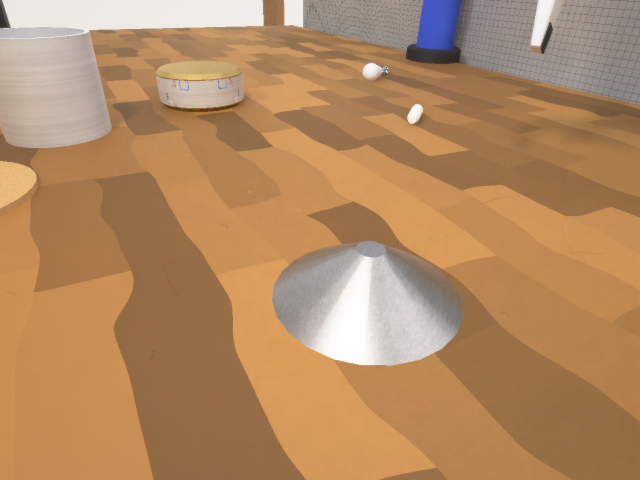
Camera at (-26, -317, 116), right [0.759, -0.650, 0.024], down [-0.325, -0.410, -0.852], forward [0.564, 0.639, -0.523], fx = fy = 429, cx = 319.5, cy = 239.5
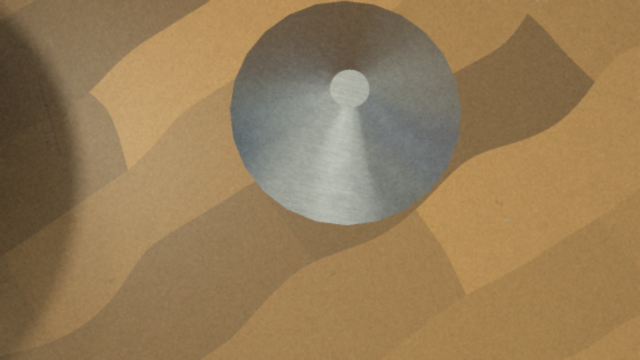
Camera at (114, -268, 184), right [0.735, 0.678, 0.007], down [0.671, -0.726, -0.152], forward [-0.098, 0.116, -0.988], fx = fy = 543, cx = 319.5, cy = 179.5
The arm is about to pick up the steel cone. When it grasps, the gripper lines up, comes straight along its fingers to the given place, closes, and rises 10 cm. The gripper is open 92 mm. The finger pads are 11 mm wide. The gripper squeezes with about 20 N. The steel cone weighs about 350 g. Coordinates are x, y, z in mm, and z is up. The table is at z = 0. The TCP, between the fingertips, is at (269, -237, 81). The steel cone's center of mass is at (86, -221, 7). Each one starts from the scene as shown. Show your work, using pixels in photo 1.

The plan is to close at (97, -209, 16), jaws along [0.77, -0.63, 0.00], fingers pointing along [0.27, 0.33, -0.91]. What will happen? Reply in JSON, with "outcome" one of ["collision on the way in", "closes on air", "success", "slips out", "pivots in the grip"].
Open fingertips: (263, 240) and (469, 242)
Their height above the table: 16 mm
Way in: clear.
The fingers overlap it by 8 mm from their tips.
They meet a corner or a slope.
That's too steep for friction to hold.
Answer: {"outcome": "slips out"}

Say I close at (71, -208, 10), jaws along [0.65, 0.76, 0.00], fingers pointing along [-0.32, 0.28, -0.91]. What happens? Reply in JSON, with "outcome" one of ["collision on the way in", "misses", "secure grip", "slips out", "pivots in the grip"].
Open fingertips: (319, 356) and (320, 220)
Their height above the table: 10 mm
Way in: clear.
The fingers overlap it by 15 mm from their tips.
They meet a corner or a slope.
That's too steep for friction to hold.
Answer: {"outcome": "slips out"}
